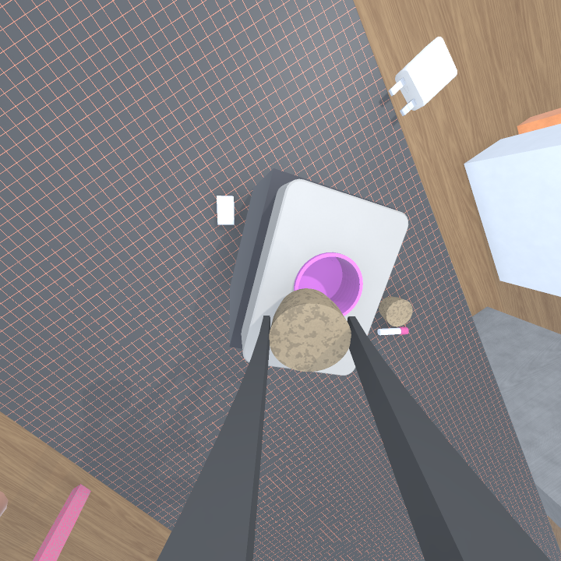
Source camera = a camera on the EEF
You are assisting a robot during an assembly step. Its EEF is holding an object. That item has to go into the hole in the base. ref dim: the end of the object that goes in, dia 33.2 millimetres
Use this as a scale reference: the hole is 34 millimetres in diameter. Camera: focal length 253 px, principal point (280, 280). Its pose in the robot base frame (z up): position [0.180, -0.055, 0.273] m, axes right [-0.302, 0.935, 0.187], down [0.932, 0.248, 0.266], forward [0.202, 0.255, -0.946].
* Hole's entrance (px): (329, 288)
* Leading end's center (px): (305, 313)
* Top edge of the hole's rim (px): (331, 256)
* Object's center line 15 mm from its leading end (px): (308, 330)
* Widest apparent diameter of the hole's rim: 65 px
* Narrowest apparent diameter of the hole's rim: 58 px
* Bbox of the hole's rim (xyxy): [298, 256, 359, 318]
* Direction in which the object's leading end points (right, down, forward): [0.01, -0.39, 0.92]
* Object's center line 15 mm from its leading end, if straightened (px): (315, 326)
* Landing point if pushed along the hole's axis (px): (303, 310)
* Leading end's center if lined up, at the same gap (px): (332, 291)
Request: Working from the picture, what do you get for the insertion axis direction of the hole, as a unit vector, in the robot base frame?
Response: [0.00, 0.00, -1.00]
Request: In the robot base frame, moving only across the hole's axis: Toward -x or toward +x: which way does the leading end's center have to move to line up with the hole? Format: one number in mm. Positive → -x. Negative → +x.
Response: 14.7
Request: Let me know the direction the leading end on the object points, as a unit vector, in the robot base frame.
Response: [-0.18, 0.15, -0.97]
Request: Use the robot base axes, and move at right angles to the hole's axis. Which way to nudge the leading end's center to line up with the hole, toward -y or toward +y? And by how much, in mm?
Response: 9.9 mm +y
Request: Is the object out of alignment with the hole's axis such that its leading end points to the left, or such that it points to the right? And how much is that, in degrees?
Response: 11° right
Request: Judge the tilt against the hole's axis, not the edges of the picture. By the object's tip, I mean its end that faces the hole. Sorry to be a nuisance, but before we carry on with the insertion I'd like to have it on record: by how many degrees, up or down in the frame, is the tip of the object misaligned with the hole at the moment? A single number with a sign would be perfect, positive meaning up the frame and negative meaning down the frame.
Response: +7°
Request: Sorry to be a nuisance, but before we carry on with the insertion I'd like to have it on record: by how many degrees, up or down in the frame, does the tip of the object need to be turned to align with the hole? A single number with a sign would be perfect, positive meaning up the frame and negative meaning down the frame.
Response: -7°
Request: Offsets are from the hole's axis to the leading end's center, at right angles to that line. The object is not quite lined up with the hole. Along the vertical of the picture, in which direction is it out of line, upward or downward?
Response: Downward
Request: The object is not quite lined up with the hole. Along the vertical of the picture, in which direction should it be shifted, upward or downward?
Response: Upward
